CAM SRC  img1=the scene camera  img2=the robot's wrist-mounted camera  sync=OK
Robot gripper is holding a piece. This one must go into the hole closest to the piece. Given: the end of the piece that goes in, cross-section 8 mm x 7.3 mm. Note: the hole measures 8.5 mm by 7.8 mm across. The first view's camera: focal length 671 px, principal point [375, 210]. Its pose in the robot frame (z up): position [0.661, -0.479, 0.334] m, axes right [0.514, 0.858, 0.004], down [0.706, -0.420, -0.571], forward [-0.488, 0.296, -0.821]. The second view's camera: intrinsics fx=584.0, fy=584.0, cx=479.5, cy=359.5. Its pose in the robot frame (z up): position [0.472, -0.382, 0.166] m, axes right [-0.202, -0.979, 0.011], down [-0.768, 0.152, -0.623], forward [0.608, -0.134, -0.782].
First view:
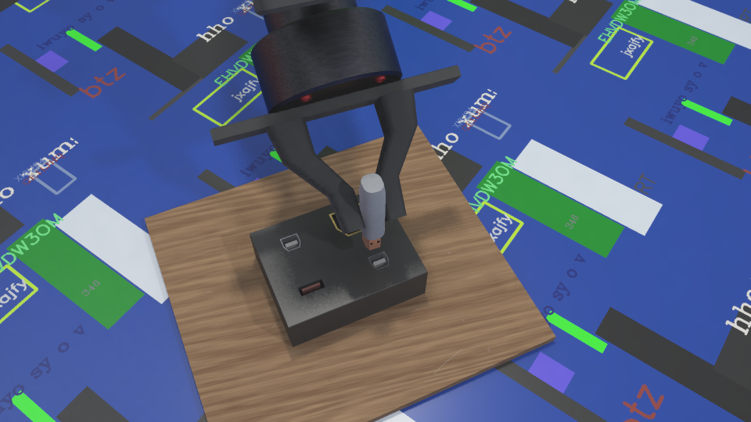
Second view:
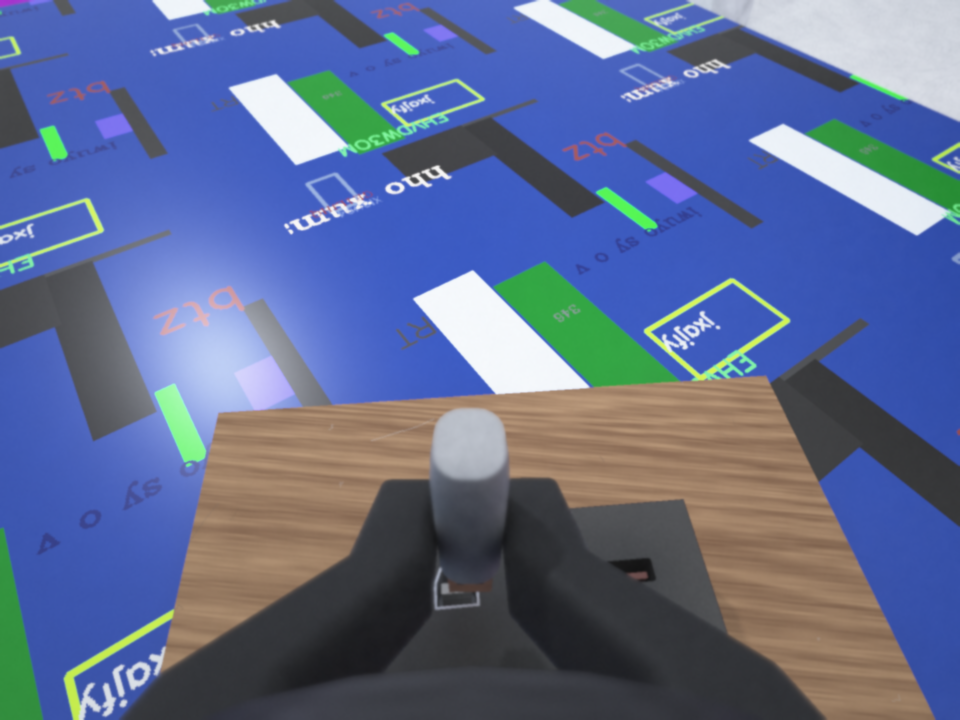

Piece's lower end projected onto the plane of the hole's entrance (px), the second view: [470, 597]
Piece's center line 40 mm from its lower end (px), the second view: [469, 475]
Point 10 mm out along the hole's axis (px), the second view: [455, 570]
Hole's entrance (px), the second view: [456, 586]
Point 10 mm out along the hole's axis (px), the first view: [379, 250]
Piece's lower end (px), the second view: [470, 572]
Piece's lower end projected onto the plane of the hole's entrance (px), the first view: [372, 259]
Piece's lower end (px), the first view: [372, 243]

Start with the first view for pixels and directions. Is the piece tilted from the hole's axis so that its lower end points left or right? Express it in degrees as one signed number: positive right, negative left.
0
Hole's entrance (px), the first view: [379, 261]

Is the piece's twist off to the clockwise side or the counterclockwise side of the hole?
clockwise

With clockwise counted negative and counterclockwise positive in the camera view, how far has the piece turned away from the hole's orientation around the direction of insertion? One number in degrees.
-4°

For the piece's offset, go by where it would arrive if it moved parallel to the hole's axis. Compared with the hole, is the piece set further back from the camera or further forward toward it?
Further back

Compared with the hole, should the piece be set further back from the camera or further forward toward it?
Further forward

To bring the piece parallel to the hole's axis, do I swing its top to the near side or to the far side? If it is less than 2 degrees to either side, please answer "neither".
neither

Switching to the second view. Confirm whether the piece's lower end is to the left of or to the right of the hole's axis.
Right
